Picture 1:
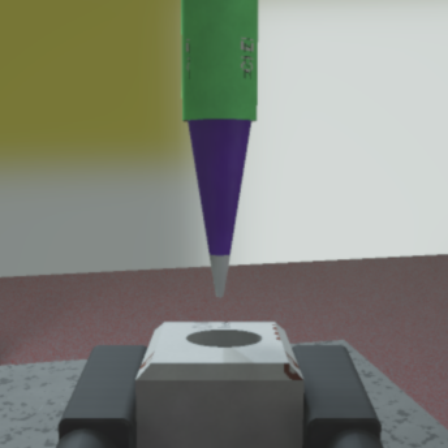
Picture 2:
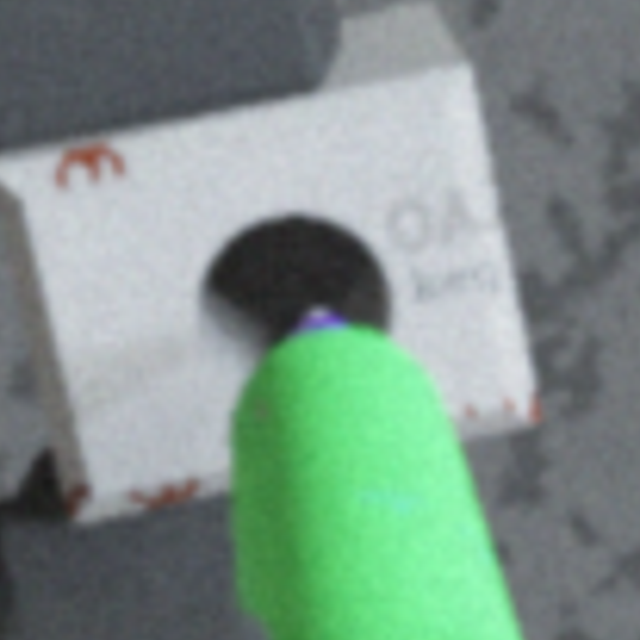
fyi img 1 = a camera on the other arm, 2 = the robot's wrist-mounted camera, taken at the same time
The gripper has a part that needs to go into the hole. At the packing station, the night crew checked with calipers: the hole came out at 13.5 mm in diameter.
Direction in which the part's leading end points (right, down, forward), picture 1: [0.00, 0.98, 0.20]
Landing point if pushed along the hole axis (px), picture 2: (311, 295)

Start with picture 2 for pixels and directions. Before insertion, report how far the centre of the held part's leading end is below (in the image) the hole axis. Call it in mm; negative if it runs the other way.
-1.0

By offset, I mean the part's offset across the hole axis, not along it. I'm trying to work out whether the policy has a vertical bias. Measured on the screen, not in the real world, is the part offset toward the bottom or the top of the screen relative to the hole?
Top
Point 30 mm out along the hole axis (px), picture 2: (313, 423)
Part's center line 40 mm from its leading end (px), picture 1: (219, 56)
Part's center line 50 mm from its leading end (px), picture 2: (357, 538)
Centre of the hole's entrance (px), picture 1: (224, 337)
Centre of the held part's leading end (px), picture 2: (315, 319)
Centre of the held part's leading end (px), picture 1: (219, 296)
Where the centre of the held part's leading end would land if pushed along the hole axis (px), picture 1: (219, 336)
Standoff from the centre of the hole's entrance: 7.1 mm
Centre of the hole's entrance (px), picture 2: (295, 310)

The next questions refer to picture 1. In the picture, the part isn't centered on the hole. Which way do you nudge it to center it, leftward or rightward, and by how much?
Rightward, 0.8 mm

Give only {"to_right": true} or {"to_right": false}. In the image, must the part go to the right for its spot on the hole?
{"to_right": true}
